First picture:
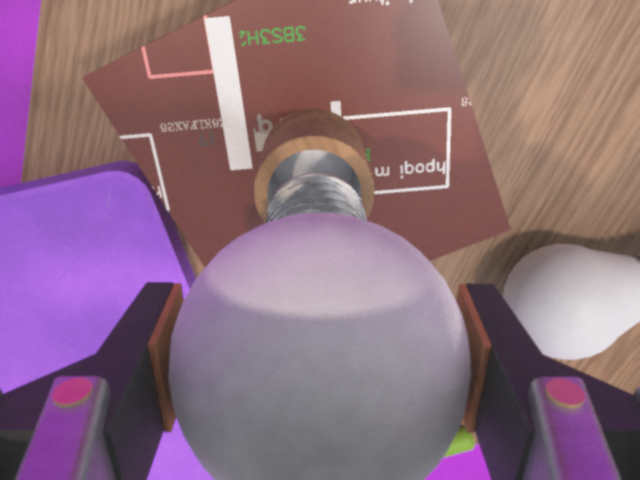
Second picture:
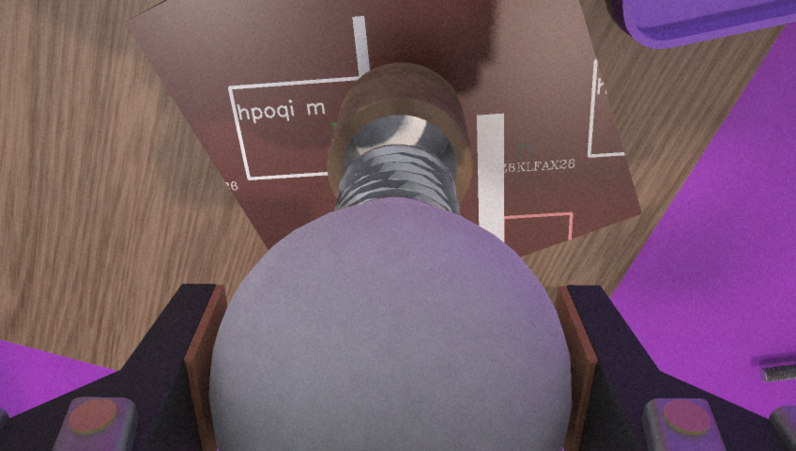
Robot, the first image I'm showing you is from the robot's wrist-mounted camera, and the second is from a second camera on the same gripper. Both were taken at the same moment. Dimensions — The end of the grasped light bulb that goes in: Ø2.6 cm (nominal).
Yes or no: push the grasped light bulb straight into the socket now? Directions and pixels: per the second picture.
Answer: Yes. It's lined up and straight, so slide it straight in.
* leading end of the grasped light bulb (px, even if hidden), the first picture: (316, 216)
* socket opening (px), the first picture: (314, 194)
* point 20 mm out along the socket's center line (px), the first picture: (314, 226)
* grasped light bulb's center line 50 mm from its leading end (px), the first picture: (319, 335)
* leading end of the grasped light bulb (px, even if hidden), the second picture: (397, 196)
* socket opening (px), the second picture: (400, 169)
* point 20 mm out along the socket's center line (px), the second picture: (398, 208)
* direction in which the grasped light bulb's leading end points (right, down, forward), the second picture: [0.02, -0.49, 0.87]
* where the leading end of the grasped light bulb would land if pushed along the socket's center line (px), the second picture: (398, 169)
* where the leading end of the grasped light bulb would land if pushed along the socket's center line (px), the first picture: (315, 194)
